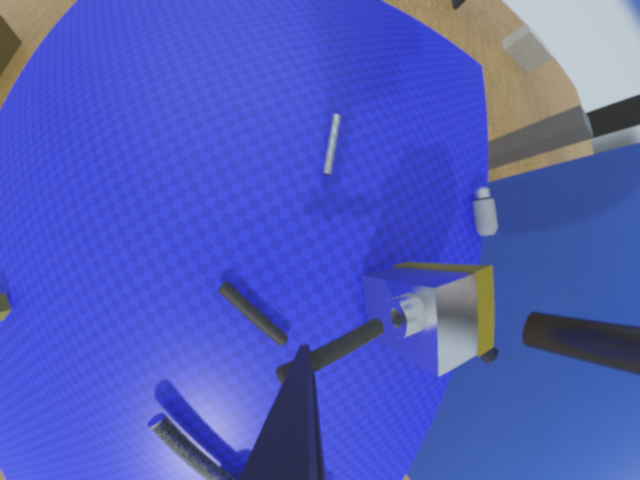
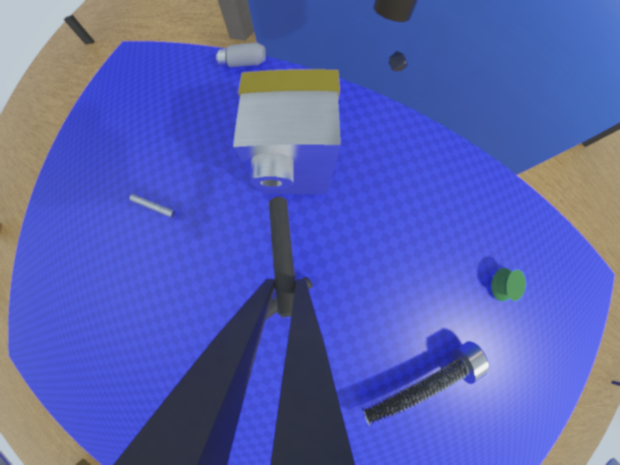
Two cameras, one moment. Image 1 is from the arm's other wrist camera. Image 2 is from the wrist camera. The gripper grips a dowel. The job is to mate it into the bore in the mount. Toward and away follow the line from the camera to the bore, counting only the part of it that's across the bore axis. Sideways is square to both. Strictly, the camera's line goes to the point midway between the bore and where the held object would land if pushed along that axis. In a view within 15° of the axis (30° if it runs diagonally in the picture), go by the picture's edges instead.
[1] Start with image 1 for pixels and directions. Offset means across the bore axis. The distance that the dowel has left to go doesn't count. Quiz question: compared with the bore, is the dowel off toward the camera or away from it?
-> Away from it
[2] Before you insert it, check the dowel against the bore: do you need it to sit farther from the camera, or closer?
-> Closer
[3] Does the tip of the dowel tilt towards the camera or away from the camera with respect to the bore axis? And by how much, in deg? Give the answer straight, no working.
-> Away, 9°
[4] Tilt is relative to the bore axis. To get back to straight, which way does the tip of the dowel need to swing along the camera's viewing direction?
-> Toward the camera
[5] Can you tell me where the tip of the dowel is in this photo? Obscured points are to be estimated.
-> (379, 324)
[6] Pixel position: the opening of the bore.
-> (395, 318)
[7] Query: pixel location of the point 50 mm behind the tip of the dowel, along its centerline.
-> (302, 366)
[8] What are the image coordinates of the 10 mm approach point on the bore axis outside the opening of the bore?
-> (380, 323)
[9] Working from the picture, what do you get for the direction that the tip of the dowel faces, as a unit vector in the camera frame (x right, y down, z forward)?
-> [0.84, -0.26, 0.49]
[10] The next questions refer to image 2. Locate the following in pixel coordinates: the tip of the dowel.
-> (277, 199)
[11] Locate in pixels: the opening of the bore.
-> (271, 183)
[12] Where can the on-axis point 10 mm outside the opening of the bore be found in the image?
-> (270, 201)
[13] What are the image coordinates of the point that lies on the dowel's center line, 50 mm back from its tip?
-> (286, 290)
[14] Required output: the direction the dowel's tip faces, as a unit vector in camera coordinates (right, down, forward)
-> [-0.12, -0.93, 0.34]
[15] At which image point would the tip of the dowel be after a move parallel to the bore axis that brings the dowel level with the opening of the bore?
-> (278, 186)
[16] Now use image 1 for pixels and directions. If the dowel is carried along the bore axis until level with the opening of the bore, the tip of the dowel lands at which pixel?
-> (390, 321)
